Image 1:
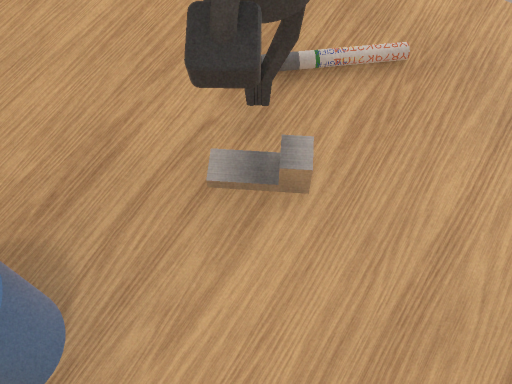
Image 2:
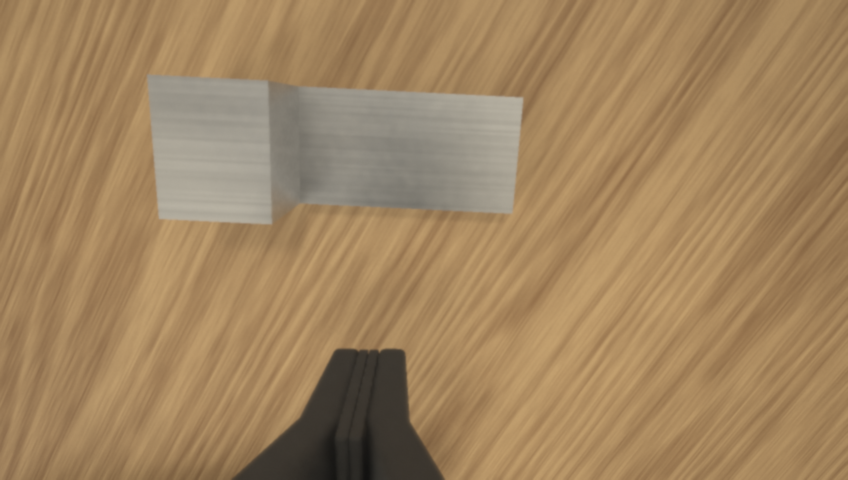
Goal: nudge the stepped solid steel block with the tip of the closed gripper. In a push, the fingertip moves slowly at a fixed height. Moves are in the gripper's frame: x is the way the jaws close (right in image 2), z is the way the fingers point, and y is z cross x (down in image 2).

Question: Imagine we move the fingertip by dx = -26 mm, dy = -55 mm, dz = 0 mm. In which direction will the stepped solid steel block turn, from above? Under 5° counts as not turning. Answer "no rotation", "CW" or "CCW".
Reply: CW

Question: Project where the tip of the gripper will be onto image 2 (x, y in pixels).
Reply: (251, 170)

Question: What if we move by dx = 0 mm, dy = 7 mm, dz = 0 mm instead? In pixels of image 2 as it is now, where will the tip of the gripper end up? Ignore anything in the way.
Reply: (370, 409)

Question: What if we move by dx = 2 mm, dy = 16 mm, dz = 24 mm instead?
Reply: (385, 389)
